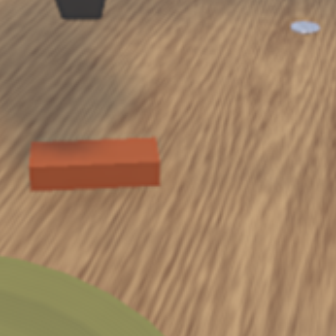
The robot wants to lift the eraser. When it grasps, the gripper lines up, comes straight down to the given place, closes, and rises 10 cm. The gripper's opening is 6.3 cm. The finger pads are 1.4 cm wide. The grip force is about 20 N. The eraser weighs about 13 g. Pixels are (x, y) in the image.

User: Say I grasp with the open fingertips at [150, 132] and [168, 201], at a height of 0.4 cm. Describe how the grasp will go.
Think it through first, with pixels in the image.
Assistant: Way in: clear.
The fingers overlap it by 0.8 cm from their tips.
Width at the pads: 2.2 cm
Once gripped, the pads press on it head-on.
Weight: about 13 g
Center of mass: [94, 163], 2.7 cm horizontally from the middle of where it's gripped
The pads can hold that.
Answer: It's held firmly, and lifts cleanly.
